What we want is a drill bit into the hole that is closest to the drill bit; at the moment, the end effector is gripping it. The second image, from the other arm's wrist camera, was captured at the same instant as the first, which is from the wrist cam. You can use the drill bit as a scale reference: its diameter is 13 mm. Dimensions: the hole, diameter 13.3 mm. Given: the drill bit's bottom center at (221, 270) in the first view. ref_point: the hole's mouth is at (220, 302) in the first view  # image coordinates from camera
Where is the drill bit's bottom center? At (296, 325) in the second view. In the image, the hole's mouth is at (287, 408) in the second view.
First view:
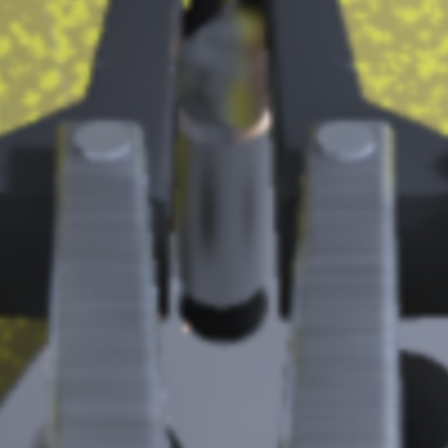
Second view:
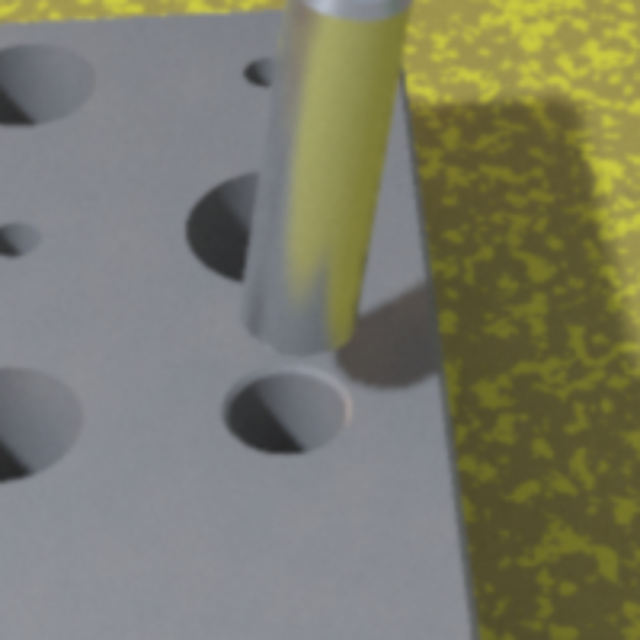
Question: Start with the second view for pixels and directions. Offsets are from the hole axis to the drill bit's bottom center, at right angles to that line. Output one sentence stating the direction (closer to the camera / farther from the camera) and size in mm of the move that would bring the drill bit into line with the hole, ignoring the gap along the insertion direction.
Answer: Move it 0.9 mm closer to the camera.
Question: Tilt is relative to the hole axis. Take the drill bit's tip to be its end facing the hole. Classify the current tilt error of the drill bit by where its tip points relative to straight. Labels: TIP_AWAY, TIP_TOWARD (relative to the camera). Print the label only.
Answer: TIP_TOWARD
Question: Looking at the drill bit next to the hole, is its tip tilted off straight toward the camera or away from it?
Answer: Its tip is tilted off toward the camera.
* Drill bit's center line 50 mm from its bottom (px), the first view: (221, 72)
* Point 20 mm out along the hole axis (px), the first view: (243, 246)
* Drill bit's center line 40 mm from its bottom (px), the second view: (345, 21)
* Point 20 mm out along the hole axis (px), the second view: (281, 272)
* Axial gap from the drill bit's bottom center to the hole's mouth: 11.5 mm
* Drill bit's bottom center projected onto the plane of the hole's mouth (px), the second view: (299, 402)
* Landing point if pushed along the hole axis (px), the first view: (209, 301)
